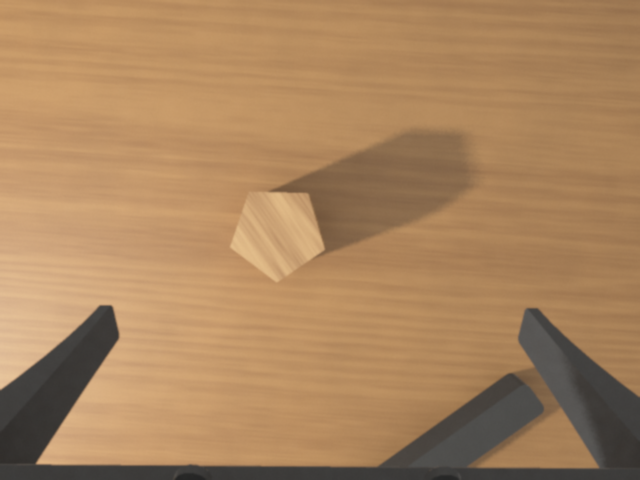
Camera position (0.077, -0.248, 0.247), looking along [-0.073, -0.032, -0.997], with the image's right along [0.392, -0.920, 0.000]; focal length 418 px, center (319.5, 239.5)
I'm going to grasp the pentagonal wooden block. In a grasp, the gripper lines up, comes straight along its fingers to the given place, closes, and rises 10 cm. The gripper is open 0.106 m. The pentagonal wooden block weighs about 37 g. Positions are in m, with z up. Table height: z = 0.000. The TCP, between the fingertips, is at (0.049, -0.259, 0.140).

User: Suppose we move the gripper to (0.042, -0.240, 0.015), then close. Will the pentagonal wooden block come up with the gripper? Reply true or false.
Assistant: false

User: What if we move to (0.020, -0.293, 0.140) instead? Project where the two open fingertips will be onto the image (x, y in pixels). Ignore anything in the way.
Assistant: (193, 465) and (587, 468)

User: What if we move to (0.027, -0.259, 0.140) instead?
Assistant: (86, 397) and (485, 400)

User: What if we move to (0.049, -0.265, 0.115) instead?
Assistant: (170, 305) and (499, 308)
